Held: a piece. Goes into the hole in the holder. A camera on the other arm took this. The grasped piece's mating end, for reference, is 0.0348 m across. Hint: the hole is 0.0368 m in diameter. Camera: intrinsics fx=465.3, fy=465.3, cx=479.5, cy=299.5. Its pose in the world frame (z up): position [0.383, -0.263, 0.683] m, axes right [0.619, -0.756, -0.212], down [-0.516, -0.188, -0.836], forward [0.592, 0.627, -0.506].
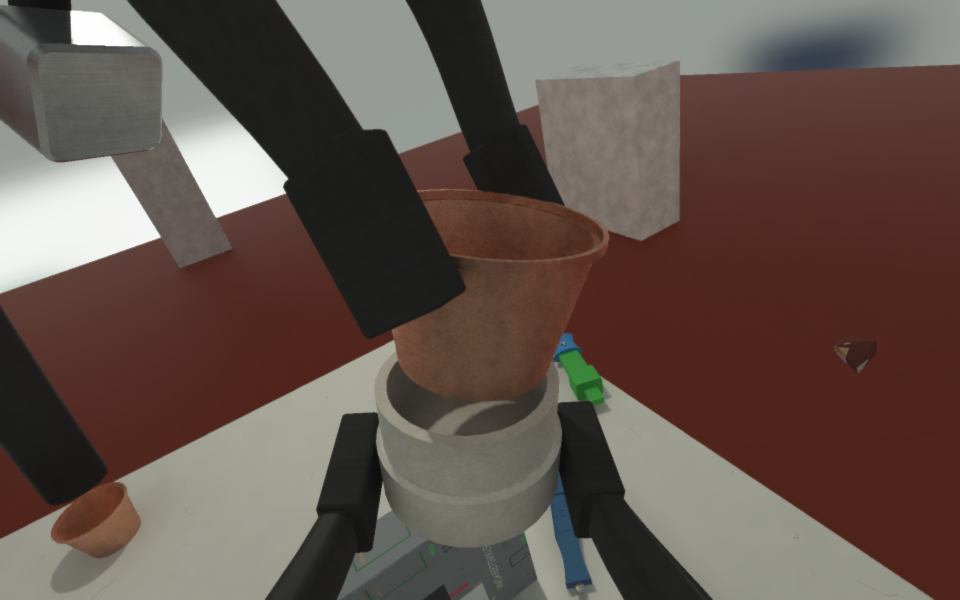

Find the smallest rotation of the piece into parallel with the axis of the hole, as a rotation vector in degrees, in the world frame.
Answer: [-3, -7, 0]
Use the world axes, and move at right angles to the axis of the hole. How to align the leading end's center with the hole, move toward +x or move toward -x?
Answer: -x
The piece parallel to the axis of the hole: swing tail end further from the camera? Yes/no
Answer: no
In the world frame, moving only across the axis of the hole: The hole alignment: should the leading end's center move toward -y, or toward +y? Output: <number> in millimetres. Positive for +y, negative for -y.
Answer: -0.8
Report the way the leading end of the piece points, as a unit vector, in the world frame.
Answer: [-0.26, 0.17, -0.95]
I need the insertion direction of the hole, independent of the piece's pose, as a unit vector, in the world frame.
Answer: [-0.15, 0.12, -0.98]
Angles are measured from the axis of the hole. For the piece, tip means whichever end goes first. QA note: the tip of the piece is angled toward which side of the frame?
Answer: Left
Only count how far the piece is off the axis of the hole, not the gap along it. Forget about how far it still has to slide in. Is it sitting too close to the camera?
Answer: No
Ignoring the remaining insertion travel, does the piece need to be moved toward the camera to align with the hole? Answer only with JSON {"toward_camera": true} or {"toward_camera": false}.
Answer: {"toward_camera": true}
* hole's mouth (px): [466, 376]
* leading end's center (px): [473, 354]
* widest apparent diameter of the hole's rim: 161 px
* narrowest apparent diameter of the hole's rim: 102 px
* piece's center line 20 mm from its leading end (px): [481, 274]
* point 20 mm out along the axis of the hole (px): [463, 301]
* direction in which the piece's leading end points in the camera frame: [-0.09, 0.90, 0.43]
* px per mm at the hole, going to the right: 4.3
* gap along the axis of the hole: 4.1 mm
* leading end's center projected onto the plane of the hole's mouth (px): [473, 368]
